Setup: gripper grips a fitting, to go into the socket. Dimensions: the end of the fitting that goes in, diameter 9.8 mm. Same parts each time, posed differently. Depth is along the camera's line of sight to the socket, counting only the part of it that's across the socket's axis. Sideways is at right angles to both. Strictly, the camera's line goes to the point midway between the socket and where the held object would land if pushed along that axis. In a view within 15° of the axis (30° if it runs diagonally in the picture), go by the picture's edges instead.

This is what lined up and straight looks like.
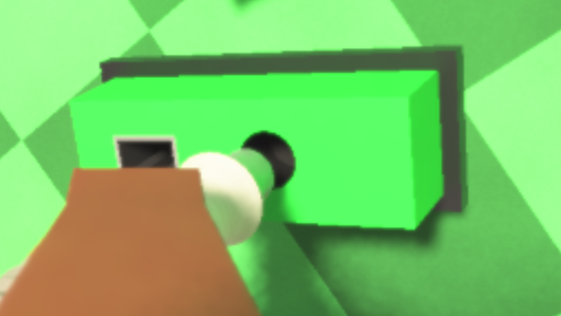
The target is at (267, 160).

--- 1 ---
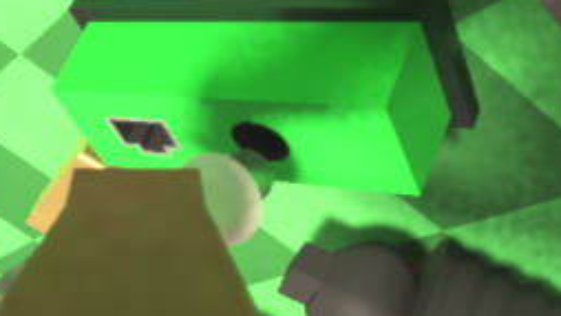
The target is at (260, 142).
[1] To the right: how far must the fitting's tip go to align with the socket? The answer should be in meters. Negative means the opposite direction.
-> -0.0006
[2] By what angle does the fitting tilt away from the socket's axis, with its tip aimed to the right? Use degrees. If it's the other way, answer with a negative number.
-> +14
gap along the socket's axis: 0.0060 m

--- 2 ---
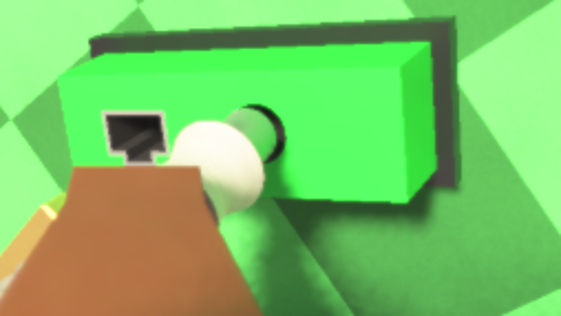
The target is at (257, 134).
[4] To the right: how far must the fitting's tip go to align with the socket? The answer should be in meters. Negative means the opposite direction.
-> -0.0016
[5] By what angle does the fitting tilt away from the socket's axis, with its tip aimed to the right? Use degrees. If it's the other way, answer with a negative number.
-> 0
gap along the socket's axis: 0.0065 m

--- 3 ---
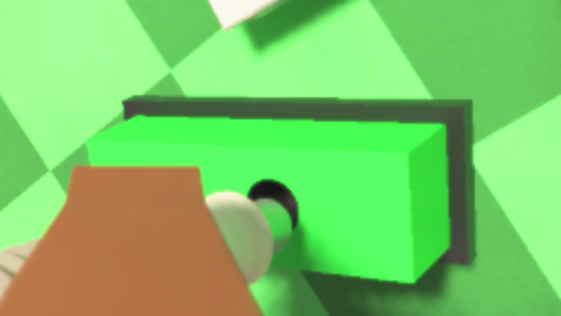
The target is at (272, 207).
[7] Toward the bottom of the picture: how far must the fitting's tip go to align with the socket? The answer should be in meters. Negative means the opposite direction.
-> -0.0022
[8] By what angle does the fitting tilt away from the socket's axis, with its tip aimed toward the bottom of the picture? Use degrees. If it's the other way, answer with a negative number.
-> +8
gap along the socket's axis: 0.0073 m

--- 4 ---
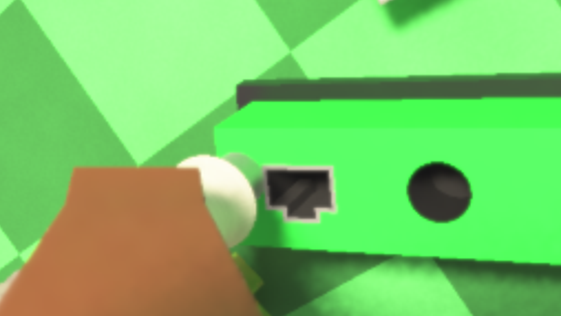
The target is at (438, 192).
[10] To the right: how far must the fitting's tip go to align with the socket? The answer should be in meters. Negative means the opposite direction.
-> +0.0330
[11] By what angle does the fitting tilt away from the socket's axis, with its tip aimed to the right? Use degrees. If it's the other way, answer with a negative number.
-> -2
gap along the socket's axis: 0.0092 m

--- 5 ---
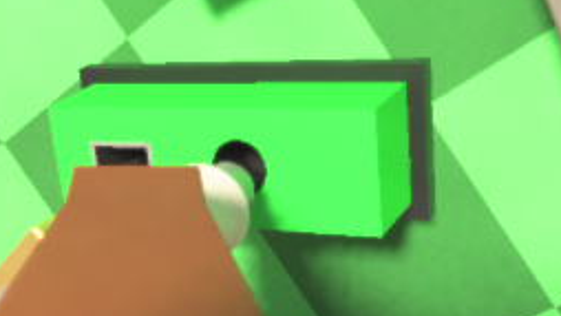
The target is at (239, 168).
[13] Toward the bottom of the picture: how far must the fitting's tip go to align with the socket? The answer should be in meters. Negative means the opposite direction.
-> -0.0017
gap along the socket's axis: 0.0090 m

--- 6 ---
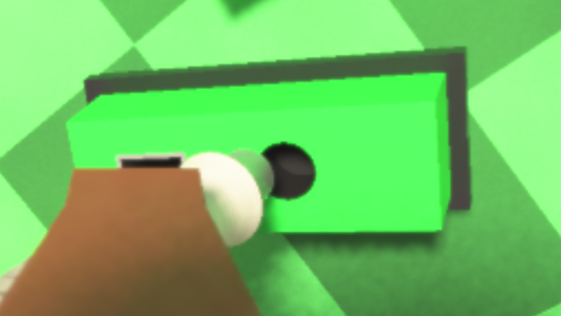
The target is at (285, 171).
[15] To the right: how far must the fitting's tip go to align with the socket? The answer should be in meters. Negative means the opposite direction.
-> +0.0052
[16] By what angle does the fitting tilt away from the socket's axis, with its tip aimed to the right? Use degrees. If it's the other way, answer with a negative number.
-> +10
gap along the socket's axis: 0.0062 m
